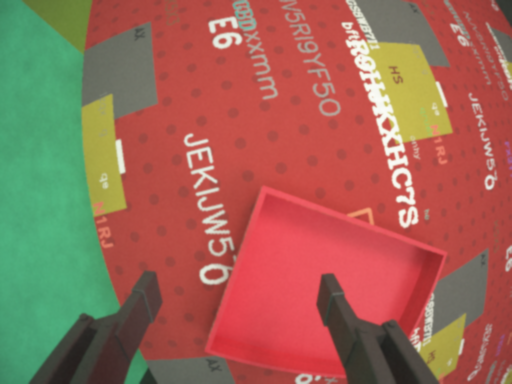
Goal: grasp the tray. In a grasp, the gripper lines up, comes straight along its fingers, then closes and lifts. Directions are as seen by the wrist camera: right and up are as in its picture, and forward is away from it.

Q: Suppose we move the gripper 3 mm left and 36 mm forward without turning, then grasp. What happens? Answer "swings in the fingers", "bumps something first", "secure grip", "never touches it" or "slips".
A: never touches it

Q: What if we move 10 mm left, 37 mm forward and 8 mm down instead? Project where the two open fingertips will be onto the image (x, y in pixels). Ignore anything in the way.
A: [167, 278] and [293, 281]
